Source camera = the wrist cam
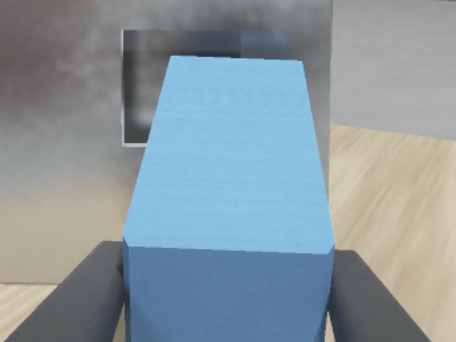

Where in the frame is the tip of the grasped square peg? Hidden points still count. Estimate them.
x=234, y=113
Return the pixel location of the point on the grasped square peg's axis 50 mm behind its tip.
x=228, y=242
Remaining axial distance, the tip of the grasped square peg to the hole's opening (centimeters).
Hard to tell when looking along the axis: roughly 0.30 to 2.30 cm. A look from the side would settle it.
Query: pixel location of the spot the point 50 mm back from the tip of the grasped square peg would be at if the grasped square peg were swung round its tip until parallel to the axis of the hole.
x=231, y=182
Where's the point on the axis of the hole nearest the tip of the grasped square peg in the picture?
x=175, y=101
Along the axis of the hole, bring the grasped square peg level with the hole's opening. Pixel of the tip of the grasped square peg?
x=234, y=100
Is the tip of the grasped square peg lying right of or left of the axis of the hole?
Right
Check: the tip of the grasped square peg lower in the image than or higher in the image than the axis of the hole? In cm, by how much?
Lower, 0.34 cm
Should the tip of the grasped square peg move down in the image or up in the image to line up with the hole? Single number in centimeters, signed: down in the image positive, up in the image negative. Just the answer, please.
-0.34
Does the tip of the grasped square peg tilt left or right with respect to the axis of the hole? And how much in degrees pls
Right, 1 deg
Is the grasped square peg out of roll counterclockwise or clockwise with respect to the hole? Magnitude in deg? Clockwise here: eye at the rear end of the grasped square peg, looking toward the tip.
Clockwise, 2 deg
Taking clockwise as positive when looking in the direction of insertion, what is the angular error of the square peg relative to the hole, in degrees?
2°
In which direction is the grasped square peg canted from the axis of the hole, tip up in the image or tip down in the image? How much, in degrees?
Up, 15 deg
